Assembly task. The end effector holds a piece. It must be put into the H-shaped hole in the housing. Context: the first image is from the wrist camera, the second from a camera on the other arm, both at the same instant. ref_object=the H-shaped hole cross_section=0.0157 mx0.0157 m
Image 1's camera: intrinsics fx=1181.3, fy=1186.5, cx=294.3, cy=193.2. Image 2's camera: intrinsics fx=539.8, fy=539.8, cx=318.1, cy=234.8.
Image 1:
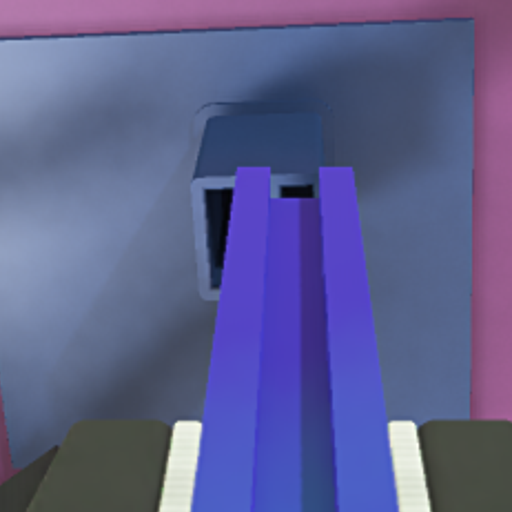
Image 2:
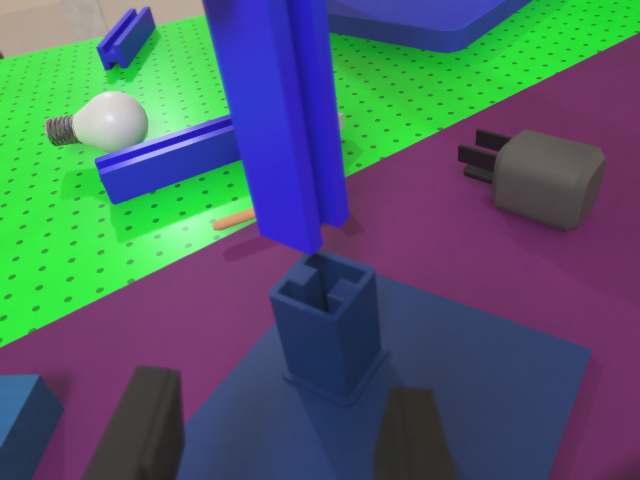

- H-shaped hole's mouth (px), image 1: (261, 238)
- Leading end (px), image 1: (294, 218)
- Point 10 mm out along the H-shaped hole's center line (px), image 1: (259, 266)
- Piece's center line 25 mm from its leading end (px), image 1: (294, 298)
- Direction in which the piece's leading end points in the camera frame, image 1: [0.00, -0.35, 0.94]
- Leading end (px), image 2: (305, 229)
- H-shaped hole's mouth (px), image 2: (322, 281)
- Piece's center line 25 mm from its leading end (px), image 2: (289, 139)
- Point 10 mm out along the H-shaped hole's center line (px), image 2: (317, 250)
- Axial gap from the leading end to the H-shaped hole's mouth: 9.9 mm
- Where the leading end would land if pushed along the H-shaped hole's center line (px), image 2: (310, 259)
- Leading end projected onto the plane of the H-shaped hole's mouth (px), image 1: (294, 192)

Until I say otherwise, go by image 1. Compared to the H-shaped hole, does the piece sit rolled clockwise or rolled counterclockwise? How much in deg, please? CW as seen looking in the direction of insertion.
2.5° clockwise

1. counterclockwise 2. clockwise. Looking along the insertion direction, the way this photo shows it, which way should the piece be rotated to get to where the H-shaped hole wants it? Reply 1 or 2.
1

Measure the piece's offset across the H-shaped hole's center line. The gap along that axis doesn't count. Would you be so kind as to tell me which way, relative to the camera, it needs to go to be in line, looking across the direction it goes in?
Away from the camera
